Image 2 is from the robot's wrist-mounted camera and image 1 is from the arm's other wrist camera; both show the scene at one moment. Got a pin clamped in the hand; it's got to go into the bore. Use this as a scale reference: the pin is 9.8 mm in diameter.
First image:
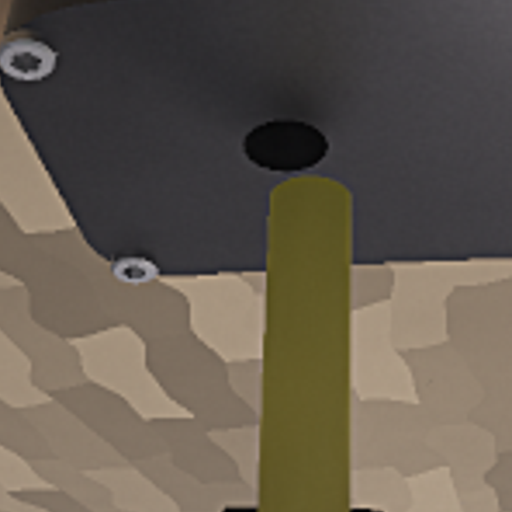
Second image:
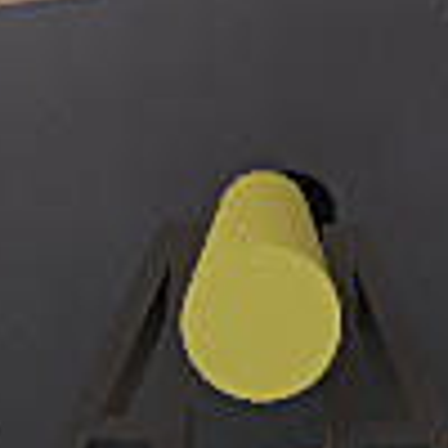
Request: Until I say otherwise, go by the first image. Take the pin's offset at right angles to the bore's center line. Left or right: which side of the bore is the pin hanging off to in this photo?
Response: right
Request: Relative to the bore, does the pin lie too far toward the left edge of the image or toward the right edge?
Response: It lies too far toward the right edge.
